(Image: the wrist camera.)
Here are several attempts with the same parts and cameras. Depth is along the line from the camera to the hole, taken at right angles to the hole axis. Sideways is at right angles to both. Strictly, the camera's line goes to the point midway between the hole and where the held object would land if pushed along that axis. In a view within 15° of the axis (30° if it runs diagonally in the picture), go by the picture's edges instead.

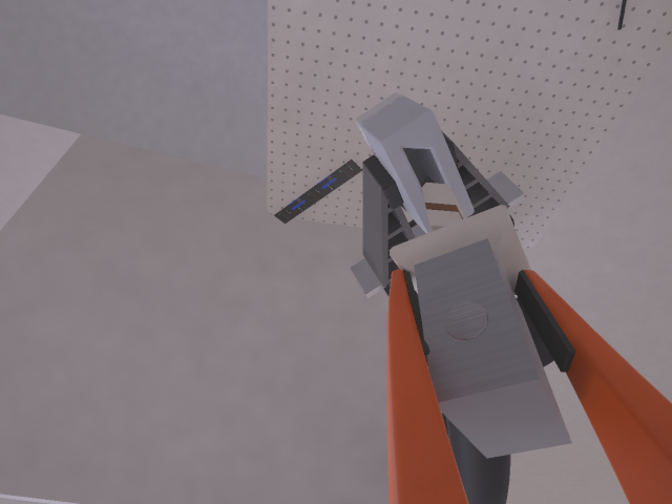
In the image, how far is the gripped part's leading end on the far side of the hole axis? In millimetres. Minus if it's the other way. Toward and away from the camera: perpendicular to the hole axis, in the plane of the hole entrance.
6.1
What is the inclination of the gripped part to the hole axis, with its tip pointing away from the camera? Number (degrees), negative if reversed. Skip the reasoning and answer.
1
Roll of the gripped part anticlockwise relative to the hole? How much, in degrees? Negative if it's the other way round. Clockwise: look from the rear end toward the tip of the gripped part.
3
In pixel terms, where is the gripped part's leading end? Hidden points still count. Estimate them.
(447, 203)

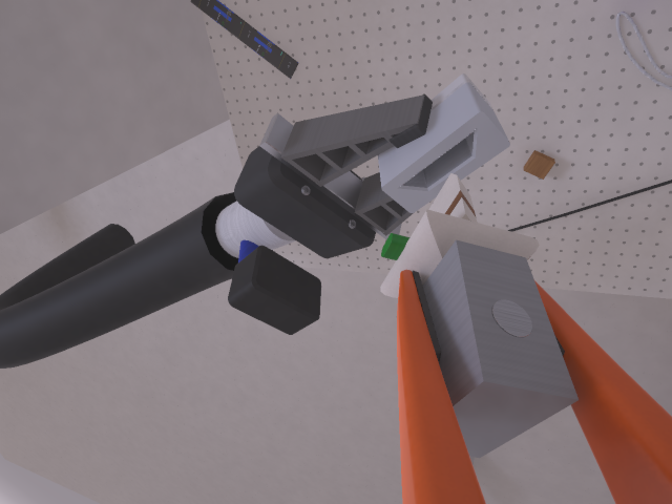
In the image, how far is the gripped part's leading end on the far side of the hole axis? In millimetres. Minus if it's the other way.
-1.7
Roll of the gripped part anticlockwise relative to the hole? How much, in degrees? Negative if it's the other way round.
27
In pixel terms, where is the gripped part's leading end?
(442, 202)

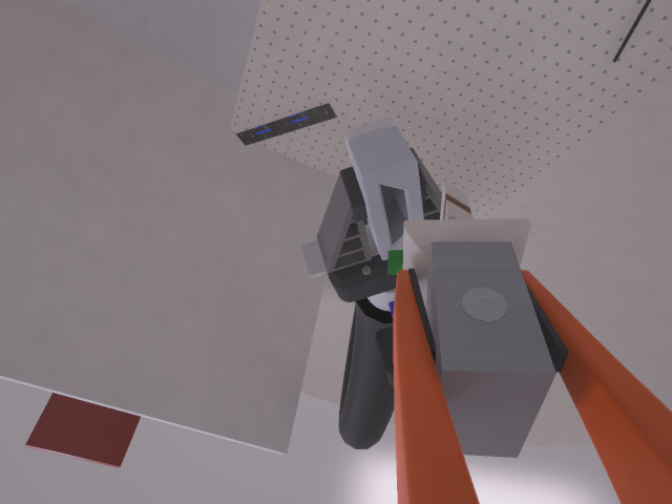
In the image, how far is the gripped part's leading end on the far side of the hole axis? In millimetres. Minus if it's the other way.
-2.2
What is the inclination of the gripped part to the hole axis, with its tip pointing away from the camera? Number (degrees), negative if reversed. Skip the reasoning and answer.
11
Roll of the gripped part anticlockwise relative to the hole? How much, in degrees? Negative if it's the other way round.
-8
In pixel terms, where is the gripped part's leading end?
(449, 208)

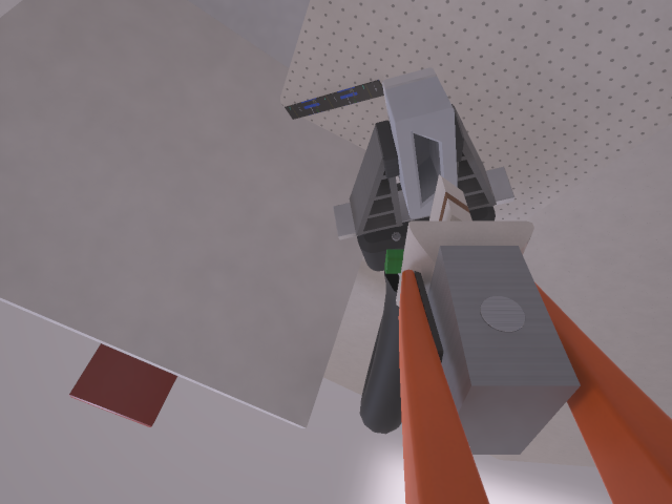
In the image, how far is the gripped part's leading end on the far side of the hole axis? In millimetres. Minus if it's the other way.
2.7
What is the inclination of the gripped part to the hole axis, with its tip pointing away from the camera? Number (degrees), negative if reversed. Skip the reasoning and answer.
3
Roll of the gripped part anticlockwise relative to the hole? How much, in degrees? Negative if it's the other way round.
-14
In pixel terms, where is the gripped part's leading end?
(441, 203)

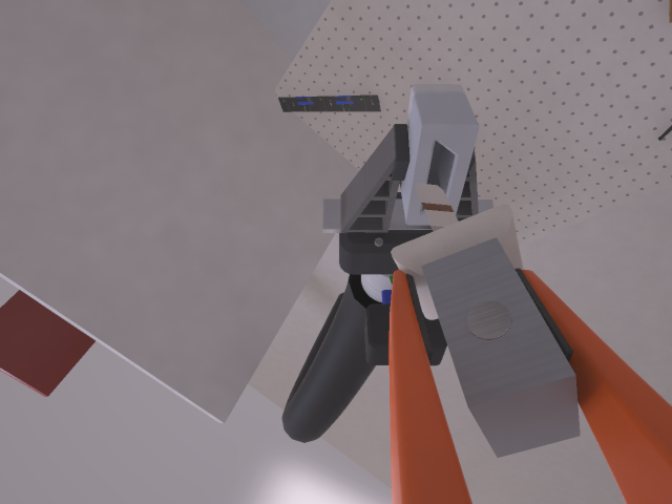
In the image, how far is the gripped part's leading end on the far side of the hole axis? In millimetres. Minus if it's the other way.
-3.4
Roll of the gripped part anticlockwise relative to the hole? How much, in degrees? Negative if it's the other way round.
25
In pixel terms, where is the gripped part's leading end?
(434, 204)

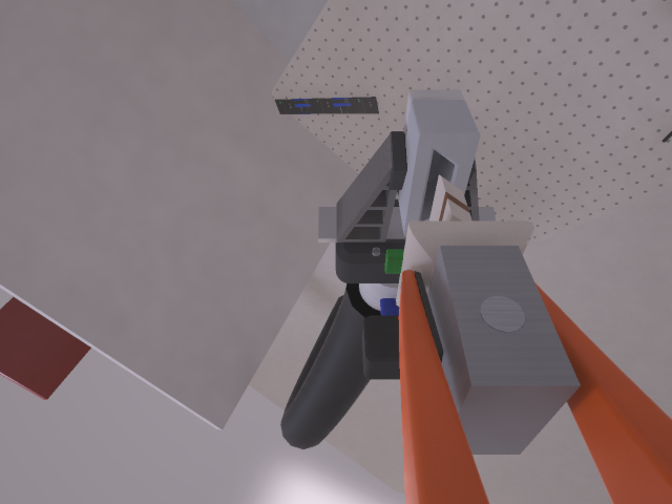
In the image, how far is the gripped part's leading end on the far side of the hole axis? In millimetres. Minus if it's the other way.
0.0
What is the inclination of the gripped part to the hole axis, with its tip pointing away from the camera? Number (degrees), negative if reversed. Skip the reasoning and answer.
0
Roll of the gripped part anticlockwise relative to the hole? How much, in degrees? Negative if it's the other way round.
0
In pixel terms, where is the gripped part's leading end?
(441, 203)

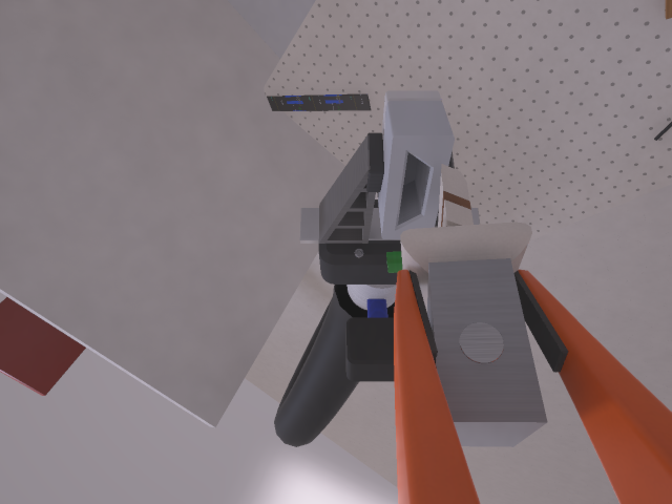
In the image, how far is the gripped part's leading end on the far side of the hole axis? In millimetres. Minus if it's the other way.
-3.2
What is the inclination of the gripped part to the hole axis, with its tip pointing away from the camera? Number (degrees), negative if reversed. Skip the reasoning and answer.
-11
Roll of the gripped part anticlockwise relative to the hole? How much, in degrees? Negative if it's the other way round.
9
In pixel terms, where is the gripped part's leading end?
(449, 187)

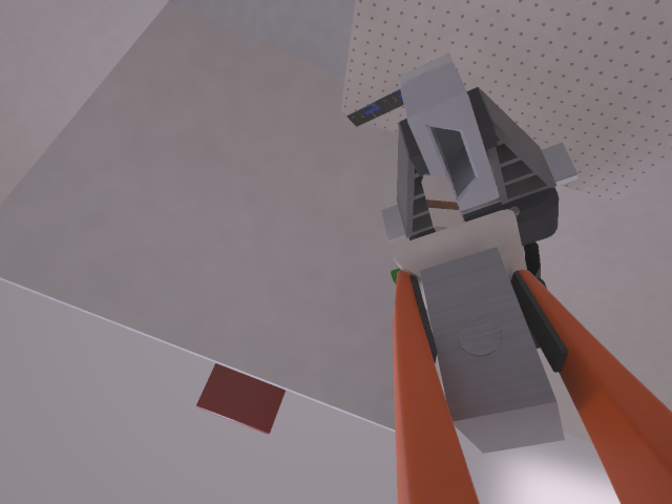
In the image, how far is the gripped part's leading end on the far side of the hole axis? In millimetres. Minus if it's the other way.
3.8
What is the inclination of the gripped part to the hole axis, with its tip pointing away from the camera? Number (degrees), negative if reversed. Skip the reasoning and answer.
-8
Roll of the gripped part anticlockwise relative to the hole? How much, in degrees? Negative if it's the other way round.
-1
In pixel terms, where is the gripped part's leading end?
(442, 194)
